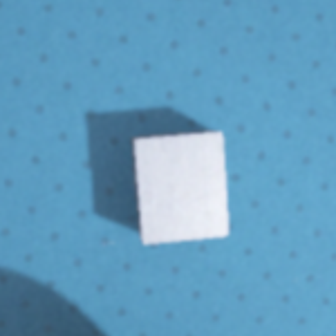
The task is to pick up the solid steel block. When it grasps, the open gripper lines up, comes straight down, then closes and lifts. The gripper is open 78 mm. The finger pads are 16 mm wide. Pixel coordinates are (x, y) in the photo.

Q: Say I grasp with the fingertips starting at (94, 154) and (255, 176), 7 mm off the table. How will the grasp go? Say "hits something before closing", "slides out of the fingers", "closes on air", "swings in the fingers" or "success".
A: success
